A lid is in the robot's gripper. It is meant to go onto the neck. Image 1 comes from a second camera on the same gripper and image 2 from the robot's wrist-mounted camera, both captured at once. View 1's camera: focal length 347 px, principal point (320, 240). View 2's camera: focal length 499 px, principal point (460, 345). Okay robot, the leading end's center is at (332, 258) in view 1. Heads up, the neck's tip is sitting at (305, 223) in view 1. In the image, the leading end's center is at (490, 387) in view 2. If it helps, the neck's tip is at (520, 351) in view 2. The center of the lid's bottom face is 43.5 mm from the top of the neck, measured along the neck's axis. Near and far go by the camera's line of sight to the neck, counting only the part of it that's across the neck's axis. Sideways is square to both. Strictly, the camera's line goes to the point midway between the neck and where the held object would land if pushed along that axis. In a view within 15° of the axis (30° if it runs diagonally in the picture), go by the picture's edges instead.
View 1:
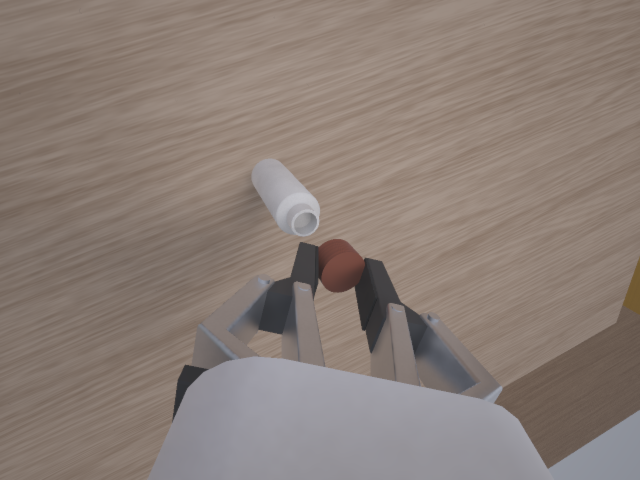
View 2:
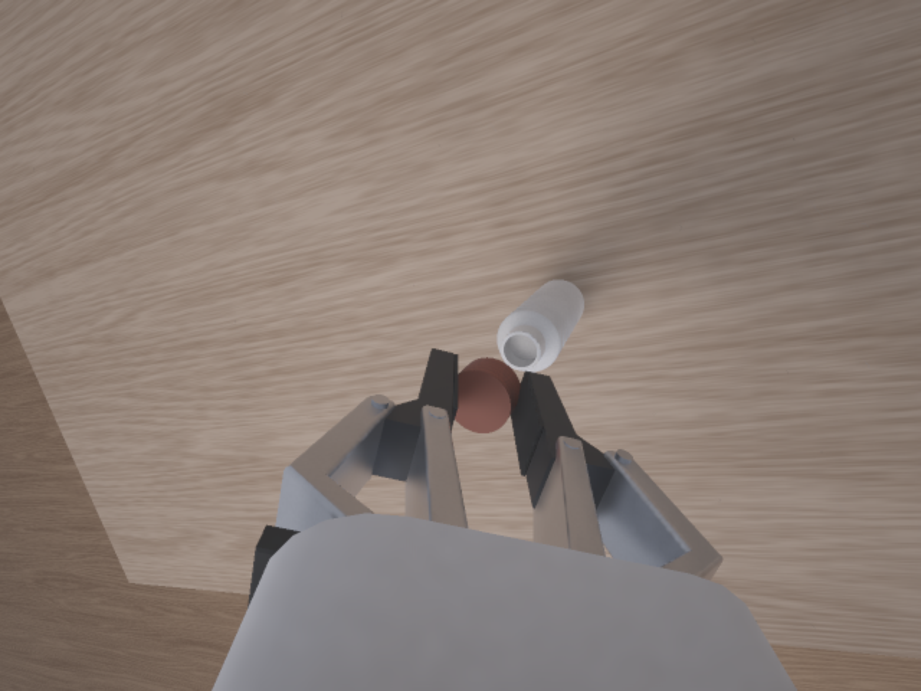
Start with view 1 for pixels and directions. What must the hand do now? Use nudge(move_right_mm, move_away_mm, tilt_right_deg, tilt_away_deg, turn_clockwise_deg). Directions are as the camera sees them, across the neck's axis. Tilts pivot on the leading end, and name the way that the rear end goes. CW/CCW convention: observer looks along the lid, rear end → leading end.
nudge(0.0, 0.1, 0, 0, 0)
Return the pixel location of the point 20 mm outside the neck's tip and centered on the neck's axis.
(316, 238)
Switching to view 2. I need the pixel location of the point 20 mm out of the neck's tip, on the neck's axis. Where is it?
(507, 365)
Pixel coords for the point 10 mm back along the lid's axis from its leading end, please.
(481, 397)
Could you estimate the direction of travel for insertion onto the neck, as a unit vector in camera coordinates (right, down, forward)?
[0.36, -0.29, 0.89]
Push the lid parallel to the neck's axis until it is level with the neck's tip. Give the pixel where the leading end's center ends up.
(520, 351)
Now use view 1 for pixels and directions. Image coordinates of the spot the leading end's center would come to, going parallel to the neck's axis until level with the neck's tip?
(305, 223)
